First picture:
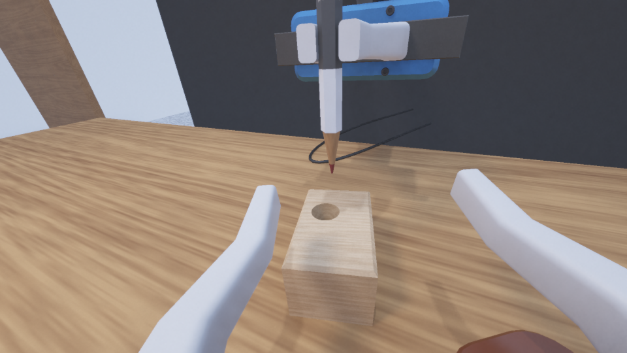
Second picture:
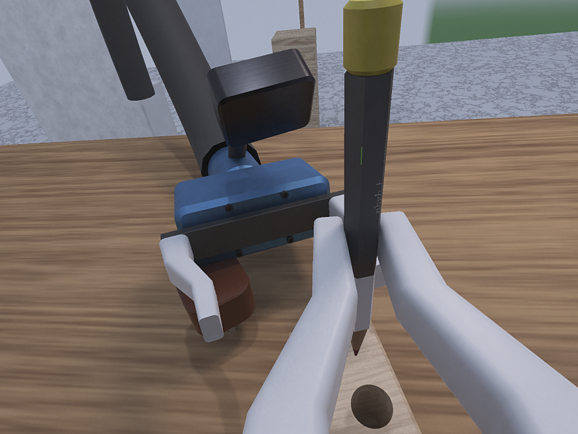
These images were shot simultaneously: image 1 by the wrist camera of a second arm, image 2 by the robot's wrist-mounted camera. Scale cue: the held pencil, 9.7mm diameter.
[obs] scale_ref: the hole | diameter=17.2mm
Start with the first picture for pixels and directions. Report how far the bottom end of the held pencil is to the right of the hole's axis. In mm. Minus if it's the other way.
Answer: 4.3
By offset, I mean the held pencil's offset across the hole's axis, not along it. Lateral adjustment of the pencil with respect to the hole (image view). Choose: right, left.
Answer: Left
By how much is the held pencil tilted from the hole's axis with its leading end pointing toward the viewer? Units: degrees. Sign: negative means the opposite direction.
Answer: -0.4
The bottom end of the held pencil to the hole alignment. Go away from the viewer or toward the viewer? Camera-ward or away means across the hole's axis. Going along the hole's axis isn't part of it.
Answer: Away
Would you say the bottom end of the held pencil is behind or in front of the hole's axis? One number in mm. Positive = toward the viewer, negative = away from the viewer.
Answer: 8.0
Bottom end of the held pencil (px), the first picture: [332, 173]
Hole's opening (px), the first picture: [325, 211]
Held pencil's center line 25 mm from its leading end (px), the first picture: [331, 124]
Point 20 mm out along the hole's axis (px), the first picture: [324, 182]
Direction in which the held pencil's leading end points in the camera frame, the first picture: [0.05, 0.87, 0.48]
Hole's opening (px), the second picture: [371, 405]
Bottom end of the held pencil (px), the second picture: [355, 354]
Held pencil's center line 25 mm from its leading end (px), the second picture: [357, 315]
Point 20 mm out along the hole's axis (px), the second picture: [374, 383]
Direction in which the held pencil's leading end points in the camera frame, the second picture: [0.10, 0.78, 0.61]
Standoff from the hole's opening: 30.0 mm
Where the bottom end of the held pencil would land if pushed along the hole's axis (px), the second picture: [353, 390]
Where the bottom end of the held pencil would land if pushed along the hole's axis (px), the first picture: [332, 219]
